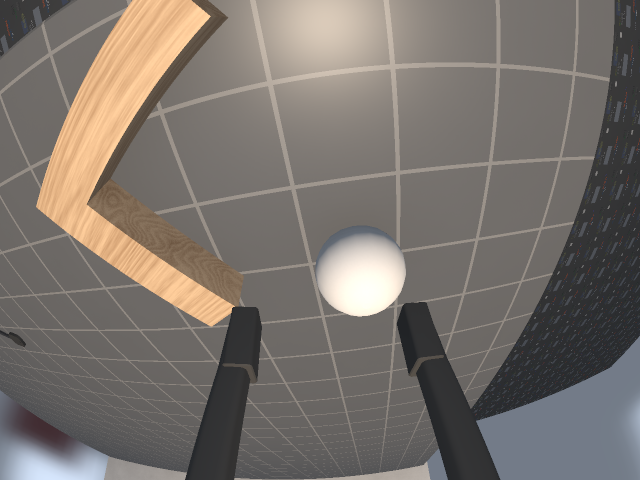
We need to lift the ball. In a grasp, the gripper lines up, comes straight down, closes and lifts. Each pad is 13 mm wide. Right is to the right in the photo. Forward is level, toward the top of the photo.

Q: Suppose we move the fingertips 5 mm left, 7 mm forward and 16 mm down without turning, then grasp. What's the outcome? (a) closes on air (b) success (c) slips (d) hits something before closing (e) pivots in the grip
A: d

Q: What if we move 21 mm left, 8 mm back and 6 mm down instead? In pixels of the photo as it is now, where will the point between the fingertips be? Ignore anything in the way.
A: [283, 318]

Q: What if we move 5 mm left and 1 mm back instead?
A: [319, 318]

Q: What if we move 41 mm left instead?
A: [236, 318]

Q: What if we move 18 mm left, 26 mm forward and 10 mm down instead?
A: [284, 256]

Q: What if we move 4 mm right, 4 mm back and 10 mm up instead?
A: [341, 340]

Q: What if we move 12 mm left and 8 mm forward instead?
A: [303, 307]
